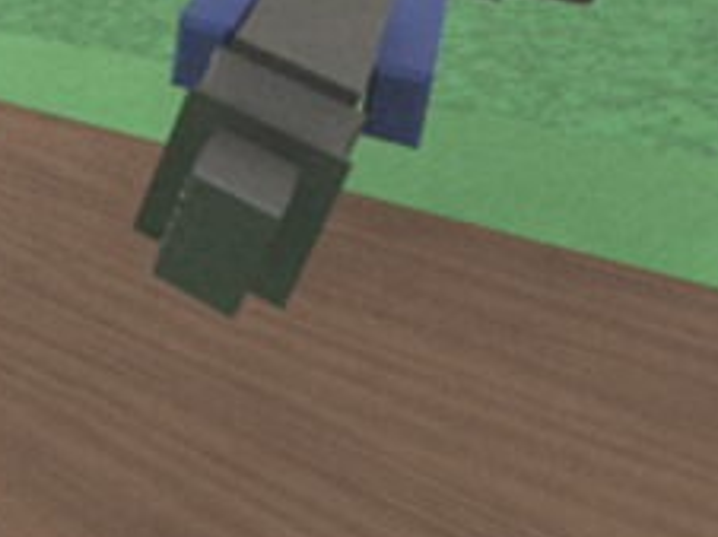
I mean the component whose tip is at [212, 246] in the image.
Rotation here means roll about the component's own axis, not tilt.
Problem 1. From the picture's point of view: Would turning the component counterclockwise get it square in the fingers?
yes

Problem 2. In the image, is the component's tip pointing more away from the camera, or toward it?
toward

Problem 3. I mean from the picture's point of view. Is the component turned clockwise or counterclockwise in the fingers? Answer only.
clockwise
